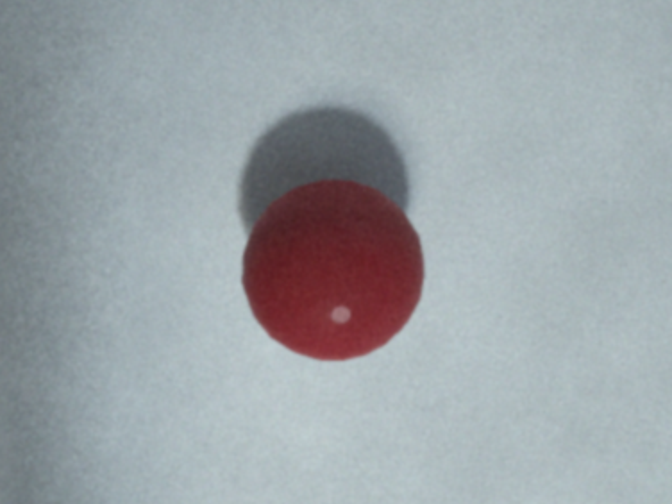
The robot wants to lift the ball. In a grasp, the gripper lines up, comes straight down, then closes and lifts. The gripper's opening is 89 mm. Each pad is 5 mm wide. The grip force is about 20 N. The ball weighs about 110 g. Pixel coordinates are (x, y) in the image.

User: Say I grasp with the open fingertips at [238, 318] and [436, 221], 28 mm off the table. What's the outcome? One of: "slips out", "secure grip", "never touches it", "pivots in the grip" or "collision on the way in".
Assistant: secure grip
